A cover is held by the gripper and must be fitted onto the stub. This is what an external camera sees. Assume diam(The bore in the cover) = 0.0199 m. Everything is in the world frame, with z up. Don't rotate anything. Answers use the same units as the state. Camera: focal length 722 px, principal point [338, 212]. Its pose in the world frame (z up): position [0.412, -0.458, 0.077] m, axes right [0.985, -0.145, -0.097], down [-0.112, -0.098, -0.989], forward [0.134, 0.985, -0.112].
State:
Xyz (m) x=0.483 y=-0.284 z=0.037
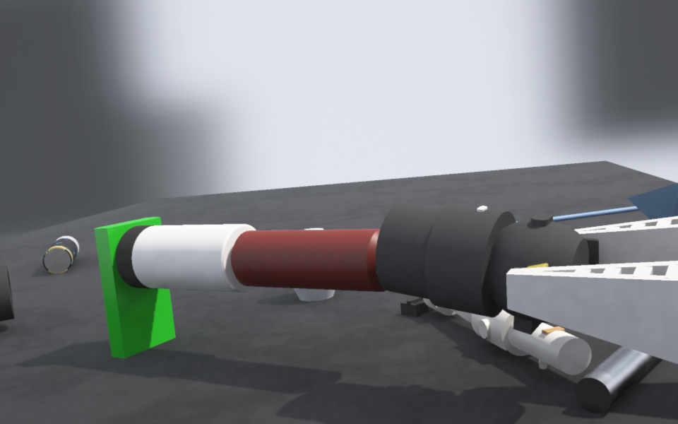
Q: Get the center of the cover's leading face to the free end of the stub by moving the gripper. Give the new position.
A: x=0.483 y=-0.272 z=0.031
